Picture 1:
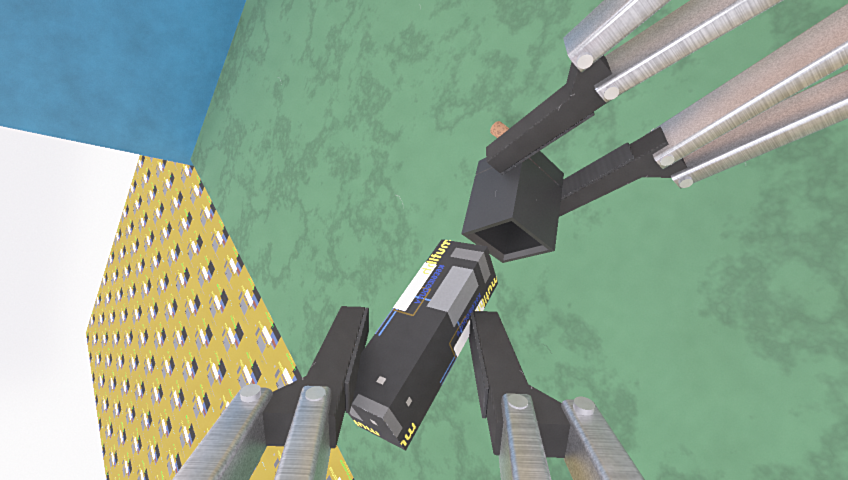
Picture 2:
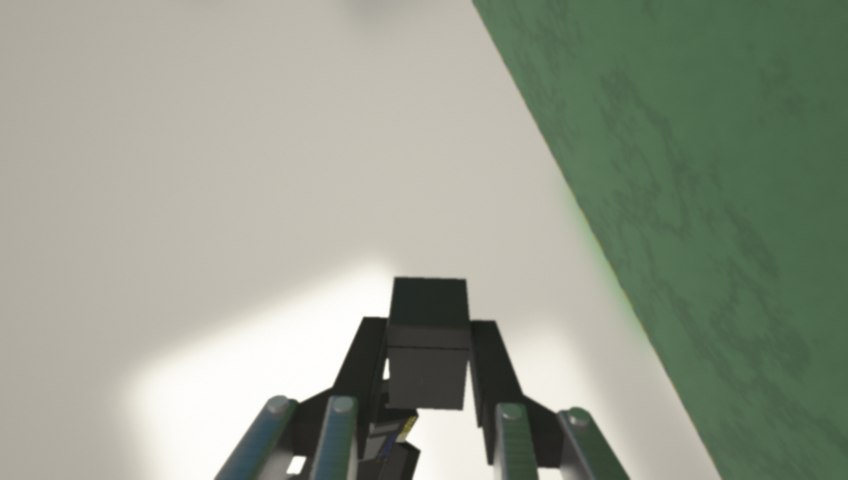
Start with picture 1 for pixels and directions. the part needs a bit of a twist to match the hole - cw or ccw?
ccw
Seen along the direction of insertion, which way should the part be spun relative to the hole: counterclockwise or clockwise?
It should be spun counterclockwise.
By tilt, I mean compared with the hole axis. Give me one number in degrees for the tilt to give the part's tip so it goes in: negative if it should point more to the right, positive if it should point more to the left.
+15°
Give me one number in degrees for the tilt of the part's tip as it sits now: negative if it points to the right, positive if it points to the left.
-15°
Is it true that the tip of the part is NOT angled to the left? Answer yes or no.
yes
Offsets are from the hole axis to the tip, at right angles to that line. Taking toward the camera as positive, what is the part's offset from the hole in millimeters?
7.7 mm
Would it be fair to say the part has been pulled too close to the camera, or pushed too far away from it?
pulled
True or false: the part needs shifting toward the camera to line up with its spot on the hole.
False
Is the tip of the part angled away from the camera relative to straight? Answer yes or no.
yes
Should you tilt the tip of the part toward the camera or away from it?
toward
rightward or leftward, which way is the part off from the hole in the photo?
leftward
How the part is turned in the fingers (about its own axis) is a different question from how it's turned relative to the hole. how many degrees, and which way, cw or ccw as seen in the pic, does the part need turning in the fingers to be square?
22° cw
